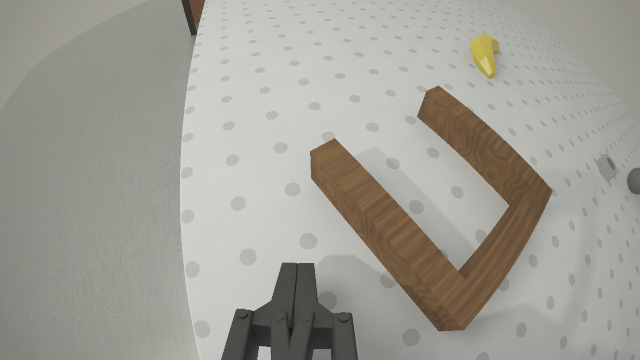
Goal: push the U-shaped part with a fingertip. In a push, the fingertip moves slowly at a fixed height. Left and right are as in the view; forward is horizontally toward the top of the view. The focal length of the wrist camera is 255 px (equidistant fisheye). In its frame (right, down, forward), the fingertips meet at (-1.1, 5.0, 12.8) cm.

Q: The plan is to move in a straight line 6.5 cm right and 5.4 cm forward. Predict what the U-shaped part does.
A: It slides, and turns clockwise by about 10° (seen from above).

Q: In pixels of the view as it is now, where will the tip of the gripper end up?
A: (403, 187)
